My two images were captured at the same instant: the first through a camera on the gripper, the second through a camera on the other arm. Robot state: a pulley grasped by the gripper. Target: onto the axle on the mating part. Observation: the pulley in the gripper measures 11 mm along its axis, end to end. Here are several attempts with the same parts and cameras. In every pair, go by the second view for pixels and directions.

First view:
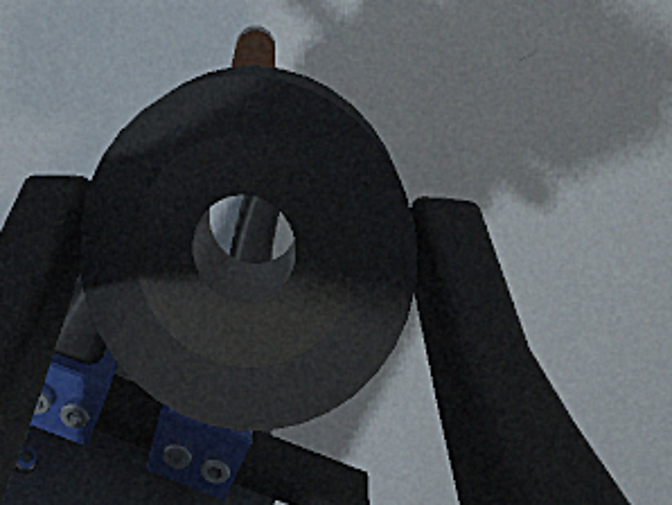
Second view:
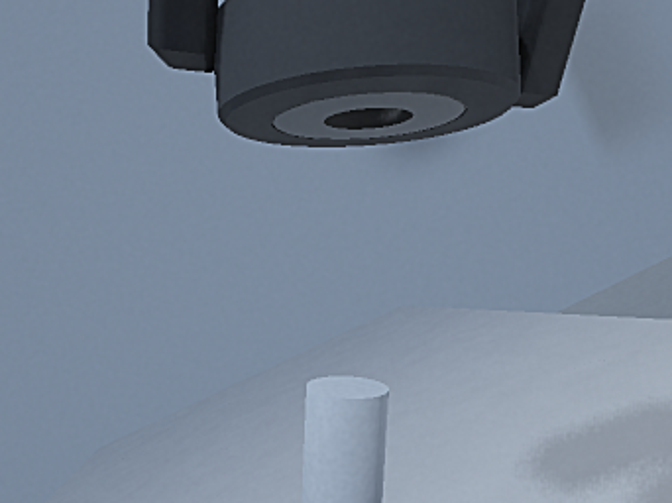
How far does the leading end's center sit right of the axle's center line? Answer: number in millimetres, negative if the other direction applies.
1
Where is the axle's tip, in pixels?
(347, 386)
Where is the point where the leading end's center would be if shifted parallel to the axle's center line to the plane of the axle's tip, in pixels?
(354, 381)
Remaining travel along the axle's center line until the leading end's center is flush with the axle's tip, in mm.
32 mm

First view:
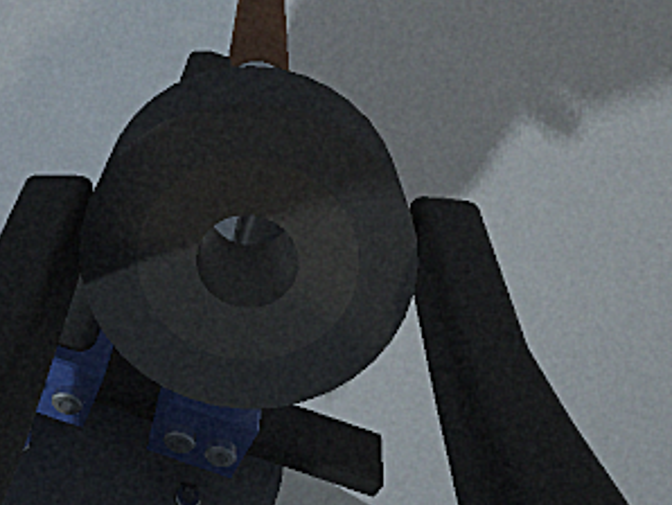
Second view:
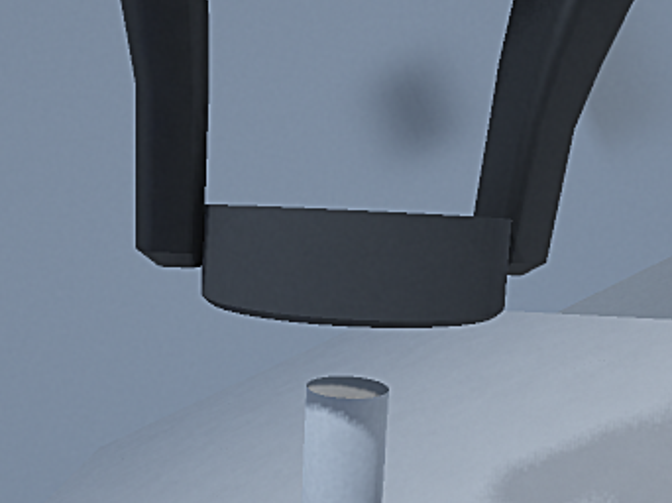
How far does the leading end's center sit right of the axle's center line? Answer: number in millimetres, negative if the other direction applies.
0
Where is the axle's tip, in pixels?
(347, 386)
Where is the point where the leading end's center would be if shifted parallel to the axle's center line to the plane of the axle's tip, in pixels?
(347, 386)
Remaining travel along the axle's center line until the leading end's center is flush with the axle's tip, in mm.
10 mm

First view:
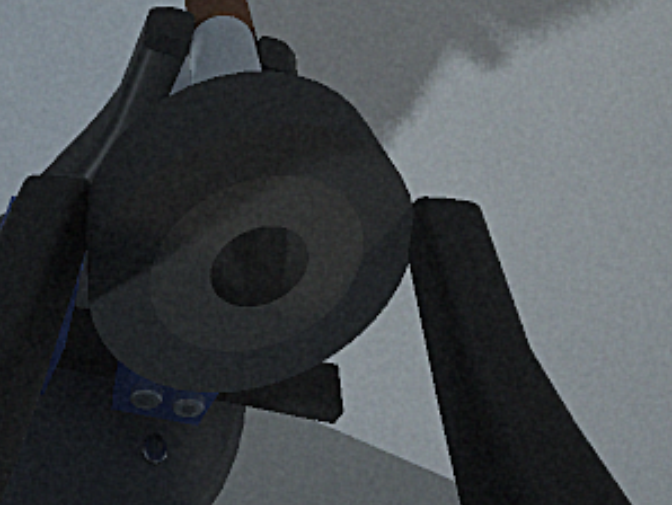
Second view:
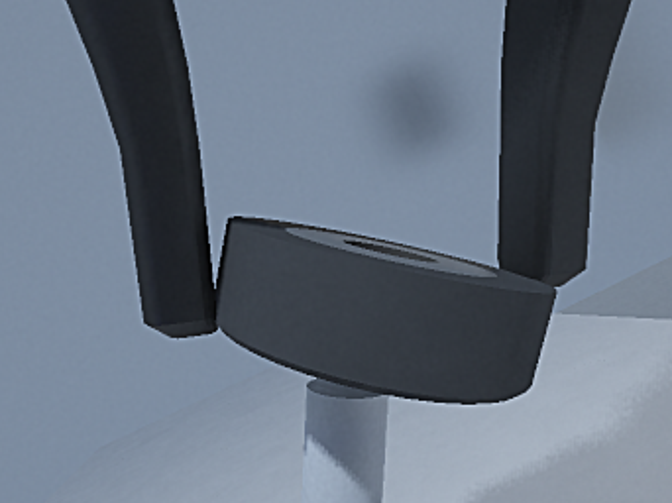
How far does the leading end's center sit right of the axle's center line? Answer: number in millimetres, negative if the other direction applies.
2
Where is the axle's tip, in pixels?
(347, 386)
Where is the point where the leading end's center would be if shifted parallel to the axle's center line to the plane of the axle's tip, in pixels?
(366, 401)
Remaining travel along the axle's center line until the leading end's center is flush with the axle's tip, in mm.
6 mm
